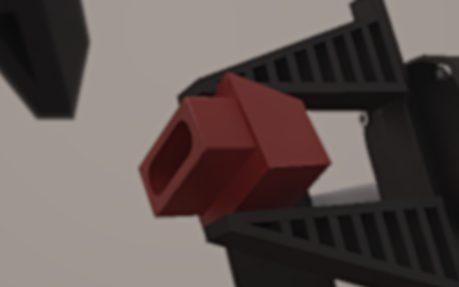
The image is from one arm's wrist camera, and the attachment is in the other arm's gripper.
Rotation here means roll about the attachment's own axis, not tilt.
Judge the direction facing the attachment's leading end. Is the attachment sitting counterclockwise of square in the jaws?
yes

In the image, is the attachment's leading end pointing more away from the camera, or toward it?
toward

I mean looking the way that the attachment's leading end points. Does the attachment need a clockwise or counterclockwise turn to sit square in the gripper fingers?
counterclockwise
